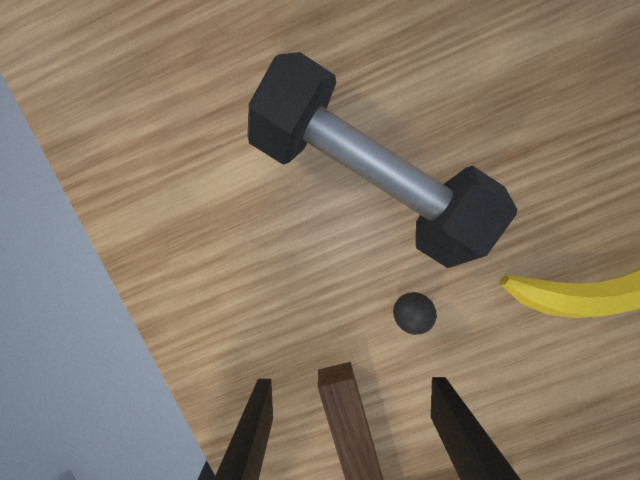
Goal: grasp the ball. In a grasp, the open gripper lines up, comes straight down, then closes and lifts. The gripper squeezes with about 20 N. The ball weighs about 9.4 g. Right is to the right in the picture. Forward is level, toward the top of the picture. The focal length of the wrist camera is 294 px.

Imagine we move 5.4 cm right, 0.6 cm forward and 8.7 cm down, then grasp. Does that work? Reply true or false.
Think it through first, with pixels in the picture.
Open fingertips: (365, 313) and (463, 312)
Their height above the table: 1.6 cm
Way in: clear.
The fingers overlap it by 1.5 cm from their tips.
Width at the pads: 3.0 cm
Once gripped, the pads press on it about 10° from head-on.
Weight: about 9.4 g
Center of mass: (414, 313), 0.1 cm horizontally from the middle of where it's gripped
The pads can hold that.
Answer: true

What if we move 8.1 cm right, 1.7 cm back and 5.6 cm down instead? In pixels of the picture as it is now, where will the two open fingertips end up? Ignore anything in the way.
(412, 366) and (525, 365)

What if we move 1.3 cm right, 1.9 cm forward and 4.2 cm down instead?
(305, 322) and (429, 320)

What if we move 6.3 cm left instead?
(137, 397) and (292, 396)

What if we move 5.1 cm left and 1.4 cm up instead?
(144, 419) and (318, 418)

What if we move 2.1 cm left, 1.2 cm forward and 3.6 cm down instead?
(247, 338) and (373, 336)

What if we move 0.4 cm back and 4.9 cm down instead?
(286, 352) and (403, 350)

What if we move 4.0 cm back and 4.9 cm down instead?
(287, 404) and (400, 403)
